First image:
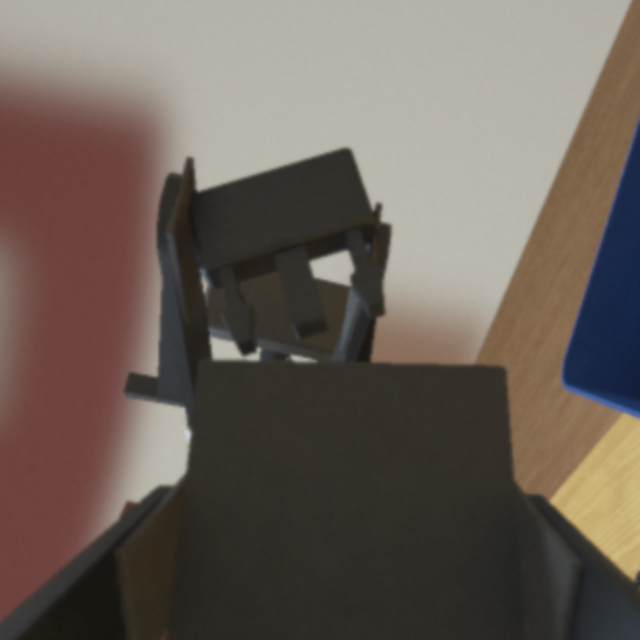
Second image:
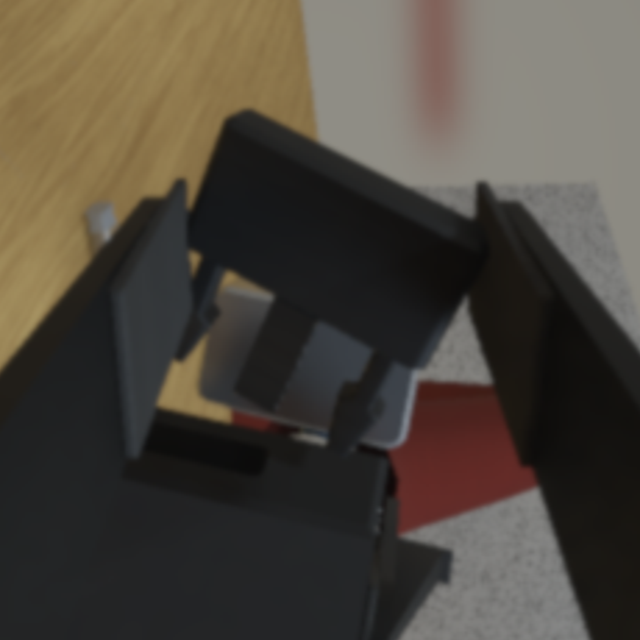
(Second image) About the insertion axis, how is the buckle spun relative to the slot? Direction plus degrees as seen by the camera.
CW 6°
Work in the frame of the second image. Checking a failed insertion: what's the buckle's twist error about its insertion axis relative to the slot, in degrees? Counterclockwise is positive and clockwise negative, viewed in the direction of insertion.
-6°
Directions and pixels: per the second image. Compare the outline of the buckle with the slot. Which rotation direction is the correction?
Counterclockwise
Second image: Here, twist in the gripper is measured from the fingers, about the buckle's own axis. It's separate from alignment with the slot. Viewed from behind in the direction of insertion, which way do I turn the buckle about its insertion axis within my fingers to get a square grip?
Anticlockwise
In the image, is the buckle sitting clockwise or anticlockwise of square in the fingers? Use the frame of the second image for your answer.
clockwise
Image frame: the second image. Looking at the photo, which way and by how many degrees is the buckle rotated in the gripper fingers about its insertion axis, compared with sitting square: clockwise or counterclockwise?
clockwise, 17°
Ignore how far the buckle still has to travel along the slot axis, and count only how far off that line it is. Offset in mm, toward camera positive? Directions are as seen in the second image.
1.5 mm
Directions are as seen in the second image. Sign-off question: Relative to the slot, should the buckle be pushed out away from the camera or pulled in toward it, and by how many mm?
Out away from the camera, 1.5 mm
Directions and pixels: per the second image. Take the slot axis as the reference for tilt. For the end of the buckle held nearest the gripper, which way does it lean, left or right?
right
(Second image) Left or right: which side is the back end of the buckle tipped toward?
Right
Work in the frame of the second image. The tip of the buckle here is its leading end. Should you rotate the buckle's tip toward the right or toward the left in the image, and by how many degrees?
Toward the right, 15°
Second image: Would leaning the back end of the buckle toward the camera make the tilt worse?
Yes
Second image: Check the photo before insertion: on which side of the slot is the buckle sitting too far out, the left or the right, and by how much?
The right, 15.1 mm
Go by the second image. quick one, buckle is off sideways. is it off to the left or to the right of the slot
to the right
